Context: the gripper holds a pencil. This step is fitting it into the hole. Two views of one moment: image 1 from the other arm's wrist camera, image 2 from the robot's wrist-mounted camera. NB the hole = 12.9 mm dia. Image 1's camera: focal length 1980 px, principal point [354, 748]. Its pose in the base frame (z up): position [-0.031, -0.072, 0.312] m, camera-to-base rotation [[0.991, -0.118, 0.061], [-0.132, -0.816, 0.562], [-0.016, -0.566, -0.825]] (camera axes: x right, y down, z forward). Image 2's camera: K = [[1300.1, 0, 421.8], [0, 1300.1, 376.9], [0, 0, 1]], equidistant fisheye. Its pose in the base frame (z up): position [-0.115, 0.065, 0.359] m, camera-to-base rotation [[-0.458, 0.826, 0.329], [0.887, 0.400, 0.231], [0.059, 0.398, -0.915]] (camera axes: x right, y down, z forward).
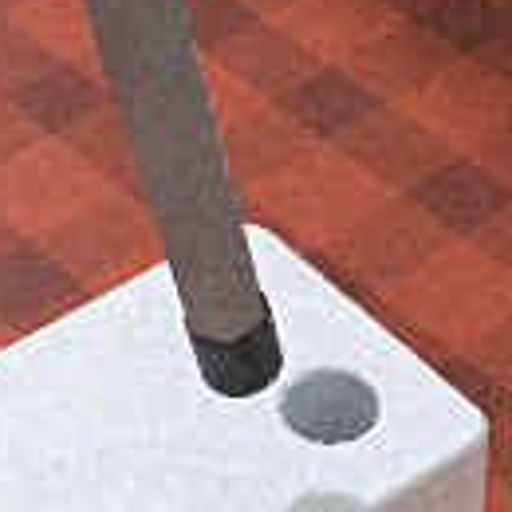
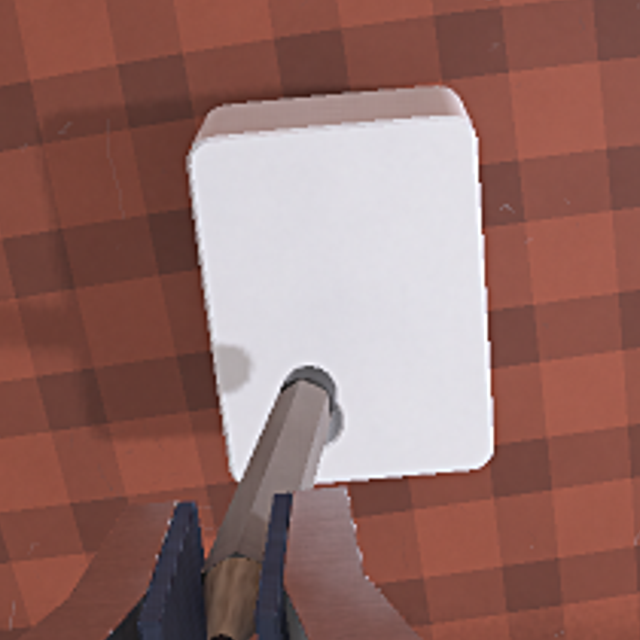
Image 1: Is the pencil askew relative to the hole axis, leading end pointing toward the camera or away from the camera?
away
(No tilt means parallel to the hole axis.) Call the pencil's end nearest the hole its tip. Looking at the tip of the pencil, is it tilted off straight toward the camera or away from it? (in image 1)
Away
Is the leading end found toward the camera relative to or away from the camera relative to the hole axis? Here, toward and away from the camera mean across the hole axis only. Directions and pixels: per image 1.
toward
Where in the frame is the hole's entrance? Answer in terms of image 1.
[331, 404]
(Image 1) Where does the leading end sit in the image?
[243, 368]
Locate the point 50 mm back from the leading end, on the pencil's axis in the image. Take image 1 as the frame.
[152, 64]
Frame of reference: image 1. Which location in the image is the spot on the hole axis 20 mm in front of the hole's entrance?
[326, 286]
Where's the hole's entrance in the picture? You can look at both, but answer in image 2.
[309, 421]
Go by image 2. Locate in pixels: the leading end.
[309, 391]
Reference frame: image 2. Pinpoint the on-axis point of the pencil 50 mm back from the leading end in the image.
[281, 472]
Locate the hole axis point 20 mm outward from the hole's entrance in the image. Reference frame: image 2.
[307, 467]
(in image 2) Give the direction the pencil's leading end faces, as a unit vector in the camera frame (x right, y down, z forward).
[0.00, -0.23, 0.97]
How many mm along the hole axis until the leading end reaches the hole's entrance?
12.9 mm
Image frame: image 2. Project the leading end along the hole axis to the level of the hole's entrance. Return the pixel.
[310, 364]
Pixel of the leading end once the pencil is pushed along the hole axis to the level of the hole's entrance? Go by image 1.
[249, 441]
